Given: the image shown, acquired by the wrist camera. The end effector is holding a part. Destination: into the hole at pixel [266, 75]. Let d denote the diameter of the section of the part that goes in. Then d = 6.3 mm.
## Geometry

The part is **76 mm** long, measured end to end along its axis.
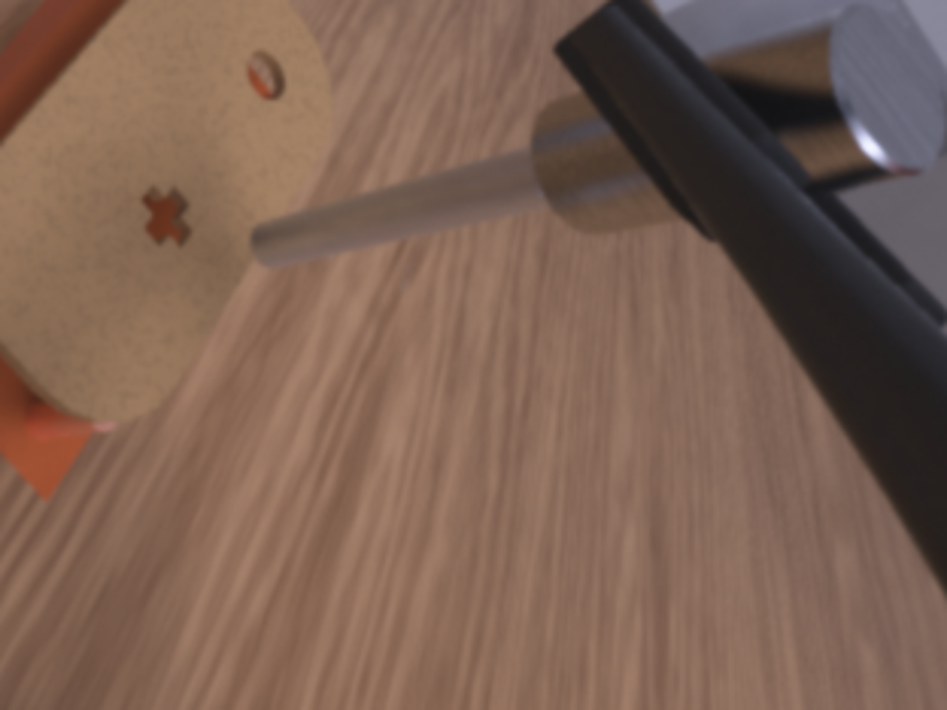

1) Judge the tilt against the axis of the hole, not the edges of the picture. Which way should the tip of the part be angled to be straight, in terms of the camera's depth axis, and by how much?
Toward the camera, 9°
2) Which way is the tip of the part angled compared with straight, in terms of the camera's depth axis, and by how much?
Away from the camera, 9°
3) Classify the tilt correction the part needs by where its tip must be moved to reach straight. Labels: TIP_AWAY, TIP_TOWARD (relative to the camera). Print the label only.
TIP_TOWARD
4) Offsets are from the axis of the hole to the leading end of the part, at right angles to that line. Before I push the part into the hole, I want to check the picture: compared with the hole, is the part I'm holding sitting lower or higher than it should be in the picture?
lower
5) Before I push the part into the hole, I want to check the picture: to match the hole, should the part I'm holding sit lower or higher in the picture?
higher
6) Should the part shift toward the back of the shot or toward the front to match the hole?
Toward the back
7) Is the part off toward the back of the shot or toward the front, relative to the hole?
Toward the front
